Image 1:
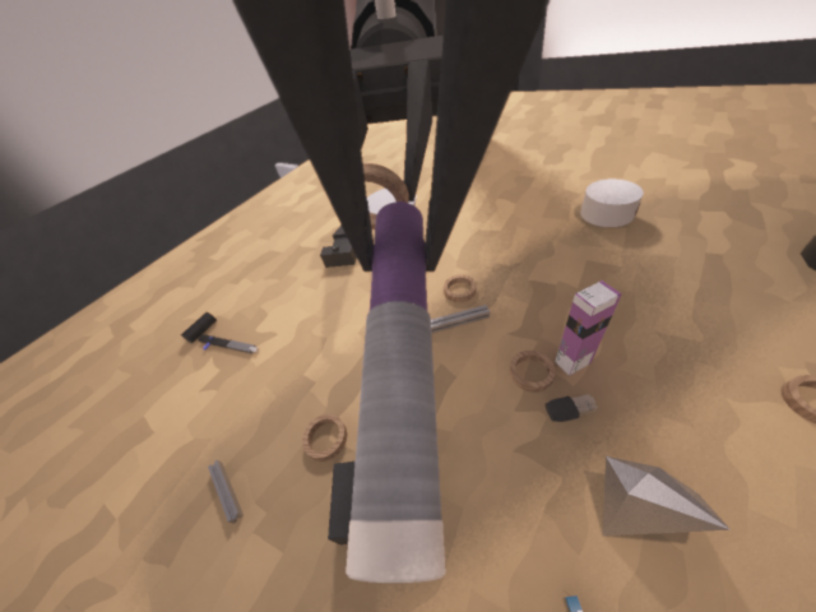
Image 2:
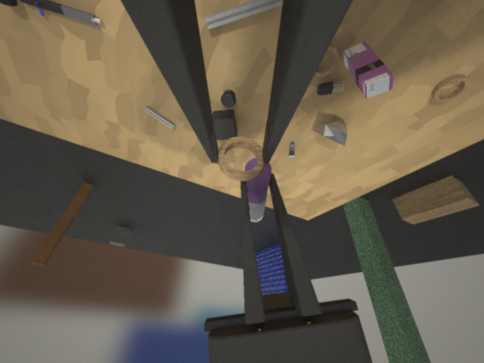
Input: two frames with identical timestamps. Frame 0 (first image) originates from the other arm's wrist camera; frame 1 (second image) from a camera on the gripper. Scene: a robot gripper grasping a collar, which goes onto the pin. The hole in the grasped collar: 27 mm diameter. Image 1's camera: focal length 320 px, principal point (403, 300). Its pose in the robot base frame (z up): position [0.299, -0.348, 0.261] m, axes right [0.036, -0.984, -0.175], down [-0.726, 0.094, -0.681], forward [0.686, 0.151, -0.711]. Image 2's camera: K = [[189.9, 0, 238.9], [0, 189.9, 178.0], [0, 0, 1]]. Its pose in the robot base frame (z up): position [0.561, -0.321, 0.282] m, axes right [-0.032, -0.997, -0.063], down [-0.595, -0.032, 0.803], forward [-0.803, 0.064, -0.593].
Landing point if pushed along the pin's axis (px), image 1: (369, 223)
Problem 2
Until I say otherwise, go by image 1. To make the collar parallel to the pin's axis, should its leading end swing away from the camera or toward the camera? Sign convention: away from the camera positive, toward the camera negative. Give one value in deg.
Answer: -2
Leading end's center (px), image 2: (240, 161)
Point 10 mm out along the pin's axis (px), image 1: (399, 207)
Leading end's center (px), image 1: (371, 204)
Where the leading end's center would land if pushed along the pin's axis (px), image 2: (241, 169)
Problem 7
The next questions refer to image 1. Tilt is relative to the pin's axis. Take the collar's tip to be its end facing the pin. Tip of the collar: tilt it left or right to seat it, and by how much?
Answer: Right by 11°
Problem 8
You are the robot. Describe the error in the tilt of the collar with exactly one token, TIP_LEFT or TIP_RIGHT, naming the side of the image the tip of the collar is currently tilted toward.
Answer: TIP_LEFT
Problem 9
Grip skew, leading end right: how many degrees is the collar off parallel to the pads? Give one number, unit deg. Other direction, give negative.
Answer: -9
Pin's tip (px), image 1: (399, 221)
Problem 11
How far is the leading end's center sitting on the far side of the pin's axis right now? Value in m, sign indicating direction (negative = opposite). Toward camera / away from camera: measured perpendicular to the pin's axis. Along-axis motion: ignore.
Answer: 0.0026
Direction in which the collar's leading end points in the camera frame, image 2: [-0.14, 0.46, 0.88]
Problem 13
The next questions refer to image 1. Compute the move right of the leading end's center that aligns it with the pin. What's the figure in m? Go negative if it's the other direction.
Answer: 0.0143
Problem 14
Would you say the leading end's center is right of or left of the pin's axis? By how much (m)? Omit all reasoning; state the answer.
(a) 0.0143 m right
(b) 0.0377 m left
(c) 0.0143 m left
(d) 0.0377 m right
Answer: c
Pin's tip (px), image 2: (258, 169)
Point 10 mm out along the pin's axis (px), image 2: (258, 162)
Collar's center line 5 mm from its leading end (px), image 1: (373, 198)
